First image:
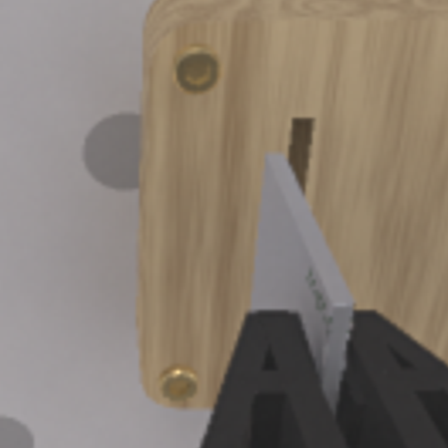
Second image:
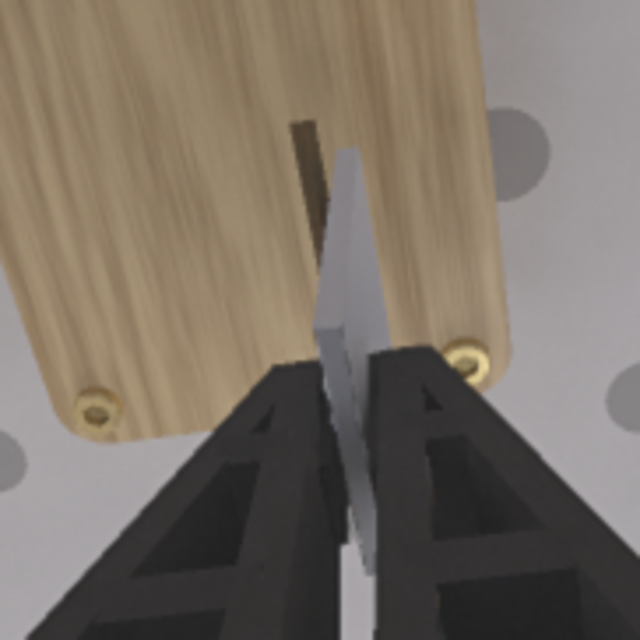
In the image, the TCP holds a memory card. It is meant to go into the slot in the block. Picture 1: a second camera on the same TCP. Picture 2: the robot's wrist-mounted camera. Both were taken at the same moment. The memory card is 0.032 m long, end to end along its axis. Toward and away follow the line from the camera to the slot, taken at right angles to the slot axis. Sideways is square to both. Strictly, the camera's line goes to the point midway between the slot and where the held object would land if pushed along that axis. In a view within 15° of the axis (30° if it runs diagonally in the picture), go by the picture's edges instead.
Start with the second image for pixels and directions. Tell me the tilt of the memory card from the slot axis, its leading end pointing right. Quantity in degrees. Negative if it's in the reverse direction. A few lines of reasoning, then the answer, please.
Leading end at (366, 257)
30 mm back along its center line: (355, 444)
If it were straight, that would be at (369, 435)
The difference has a component of 13.5 px left
At about 13.01 px/mm, that's 13.5 / 13.01 = 1.0 mm
Its rear end leans asin(1.0 / 30) = 2° that way, so its leading end points right
Answer: 2

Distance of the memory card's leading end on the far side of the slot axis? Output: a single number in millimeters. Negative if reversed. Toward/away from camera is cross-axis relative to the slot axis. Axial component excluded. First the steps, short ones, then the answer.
The second image: leading end at (366, 257), slot at (322, 228)
The first image: leading end at (264, 242), slot at (292, 206)
Let g be the gap along the axis, d the offset away from the second image's camera, and s the offset to the right in the second image
s ≈ 4.7 mm
In the second image it looks 2.6 mm out along the axis: 0.43 g + 0.9 d - 0.04 s = 2.6
In the first image it looks 3.0 mm out along the axis: 0.52 g - 0.72 d - 0.47 s = 3.0
Solving: g = 8.6 mm, d = -1.0 mm
Answer: -1.0

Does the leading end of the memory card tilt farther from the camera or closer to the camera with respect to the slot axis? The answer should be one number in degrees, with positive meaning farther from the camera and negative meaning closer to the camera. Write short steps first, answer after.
If it were straight, the memory card would be seen about 27° from end-on
It's seen about 29° from end-on
Its rear end leans 29 - 27 = 2° farther from the camera, so its leading end points closer to the camera
Answer: -2
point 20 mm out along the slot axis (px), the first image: (322, 292)
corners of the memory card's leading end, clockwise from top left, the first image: (265, 152), (283, 152), (264, 322), (248, 322)
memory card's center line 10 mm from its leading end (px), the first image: (281, 285)
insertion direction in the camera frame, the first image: [-0.02, -0.58, 0.81]
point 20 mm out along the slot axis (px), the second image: (315, 322)
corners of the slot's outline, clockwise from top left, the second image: (288, 123), (314, 119), (352, 323), (329, 326)
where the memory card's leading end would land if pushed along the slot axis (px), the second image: (366, 220)
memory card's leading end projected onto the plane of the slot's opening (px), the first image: (255, 207)

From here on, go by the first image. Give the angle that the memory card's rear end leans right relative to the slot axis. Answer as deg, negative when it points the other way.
3

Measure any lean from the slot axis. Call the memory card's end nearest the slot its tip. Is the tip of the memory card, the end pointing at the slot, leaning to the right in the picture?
No
